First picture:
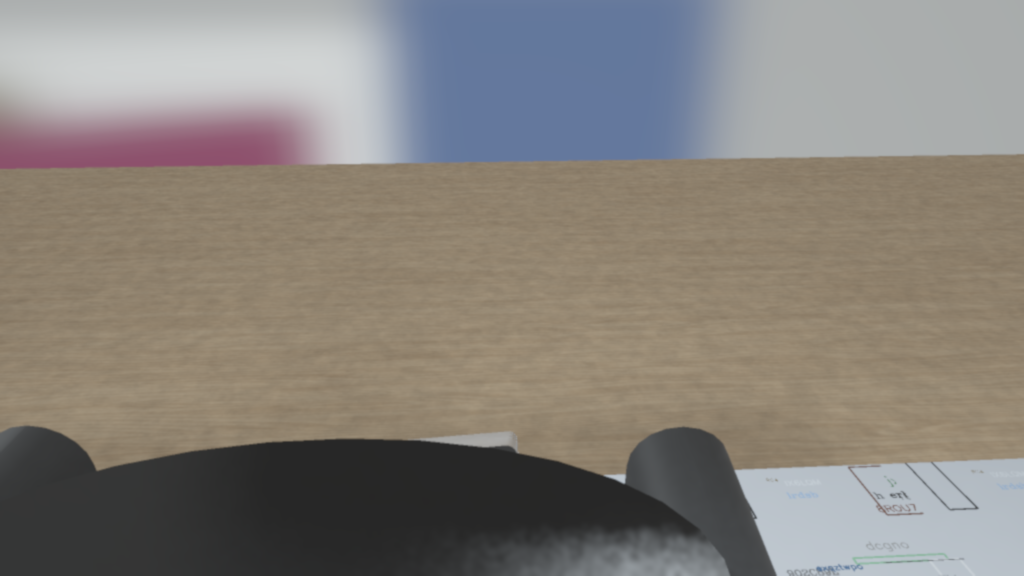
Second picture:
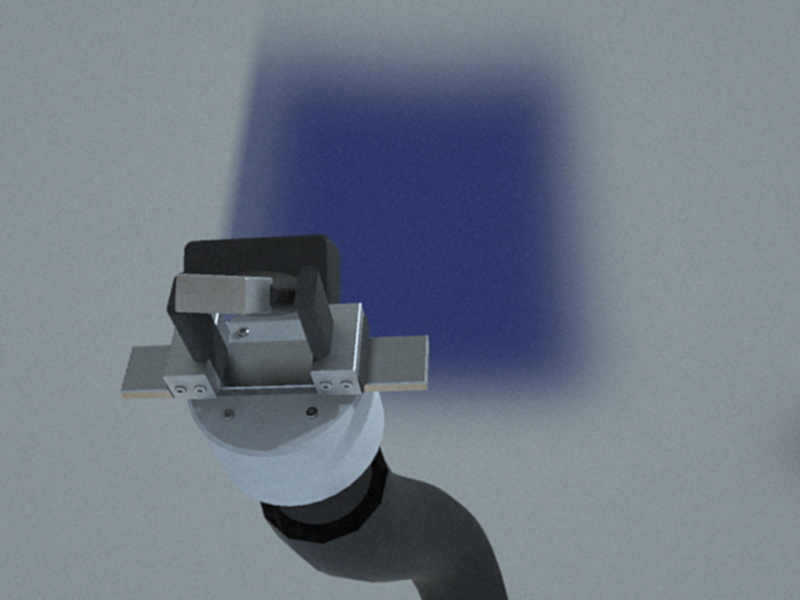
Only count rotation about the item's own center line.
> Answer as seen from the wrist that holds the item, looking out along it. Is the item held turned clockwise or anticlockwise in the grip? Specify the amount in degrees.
Anticlockwise, 5°
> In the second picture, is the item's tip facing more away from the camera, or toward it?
Toward
